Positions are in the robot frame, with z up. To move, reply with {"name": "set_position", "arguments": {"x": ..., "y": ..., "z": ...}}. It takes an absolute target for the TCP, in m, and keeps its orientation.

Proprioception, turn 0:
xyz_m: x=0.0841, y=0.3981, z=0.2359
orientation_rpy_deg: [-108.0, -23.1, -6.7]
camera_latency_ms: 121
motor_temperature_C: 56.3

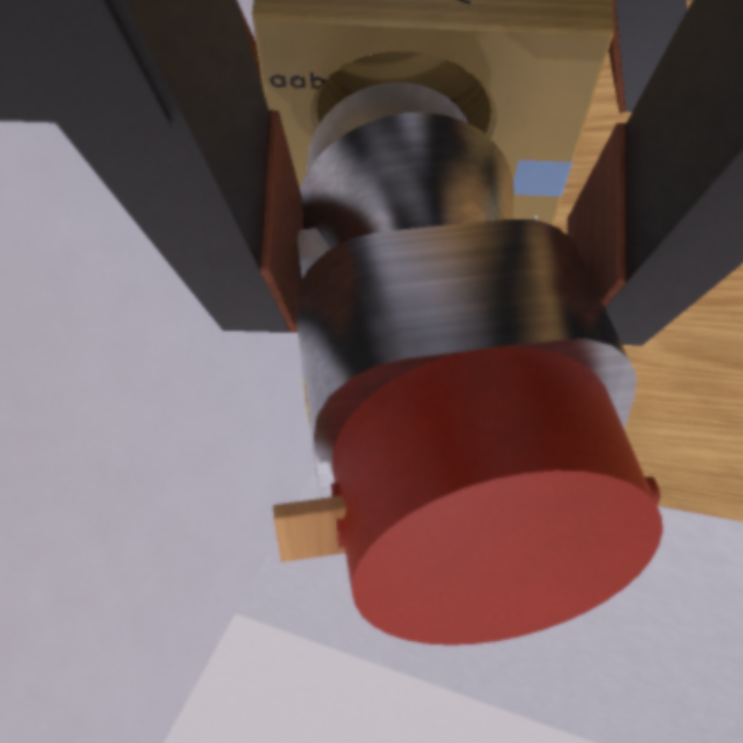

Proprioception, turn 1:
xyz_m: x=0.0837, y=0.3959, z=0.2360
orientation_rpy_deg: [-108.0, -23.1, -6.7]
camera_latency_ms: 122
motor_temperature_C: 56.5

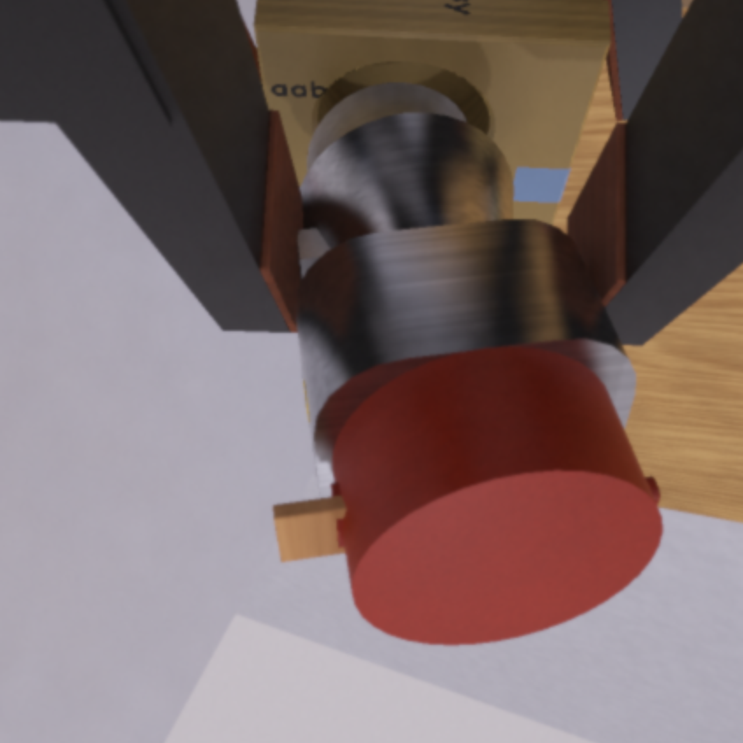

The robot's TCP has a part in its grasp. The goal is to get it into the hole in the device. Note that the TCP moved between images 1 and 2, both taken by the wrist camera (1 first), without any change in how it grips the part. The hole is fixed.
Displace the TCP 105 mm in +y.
{"name": "set_position", "arguments": {"x": 0.0837, "y": 0.5009, "z": 0.2360}}
